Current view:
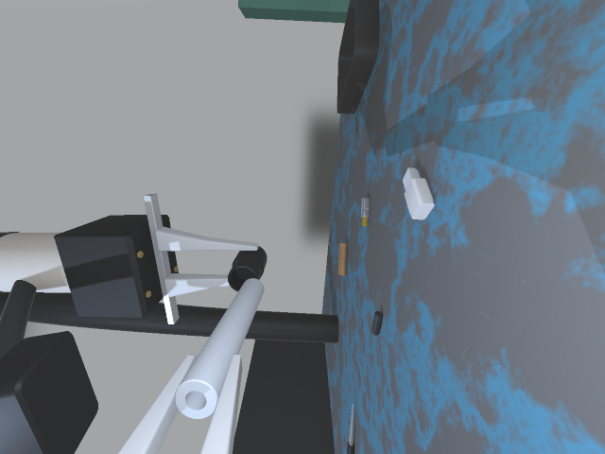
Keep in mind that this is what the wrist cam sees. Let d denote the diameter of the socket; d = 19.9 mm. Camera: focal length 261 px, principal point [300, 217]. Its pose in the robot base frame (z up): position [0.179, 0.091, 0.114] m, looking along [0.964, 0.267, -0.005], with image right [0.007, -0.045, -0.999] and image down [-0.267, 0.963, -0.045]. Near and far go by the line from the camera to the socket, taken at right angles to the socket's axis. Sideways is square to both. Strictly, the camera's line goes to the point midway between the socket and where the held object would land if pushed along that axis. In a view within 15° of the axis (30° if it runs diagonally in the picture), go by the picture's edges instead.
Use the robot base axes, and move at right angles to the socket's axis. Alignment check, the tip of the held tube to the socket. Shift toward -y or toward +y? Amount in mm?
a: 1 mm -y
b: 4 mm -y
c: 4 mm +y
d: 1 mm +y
b
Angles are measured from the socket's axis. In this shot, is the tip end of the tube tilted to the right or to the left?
It's tilted to the right.
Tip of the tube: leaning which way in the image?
Right
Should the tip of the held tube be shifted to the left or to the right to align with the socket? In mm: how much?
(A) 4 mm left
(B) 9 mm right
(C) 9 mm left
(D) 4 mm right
C
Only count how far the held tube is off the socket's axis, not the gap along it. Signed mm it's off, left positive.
-9 mm
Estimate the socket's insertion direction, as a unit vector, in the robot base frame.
[1.00, -0.01, -0.01]
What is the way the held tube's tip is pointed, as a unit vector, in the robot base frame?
[0.99, 0.13, -0.03]
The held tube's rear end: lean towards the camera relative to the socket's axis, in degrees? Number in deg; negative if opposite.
7
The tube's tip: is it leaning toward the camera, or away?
away
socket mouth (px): [242, 279]
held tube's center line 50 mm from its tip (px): [233, 328]
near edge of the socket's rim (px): [247, 268]
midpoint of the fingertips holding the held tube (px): [215, 360]
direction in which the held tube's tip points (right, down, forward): [0.03, -0.14, 0.99]
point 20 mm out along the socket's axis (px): [235, 295]
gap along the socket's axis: 5 mm
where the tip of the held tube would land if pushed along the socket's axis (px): [254, 284]
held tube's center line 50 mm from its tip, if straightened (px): [235, 340]
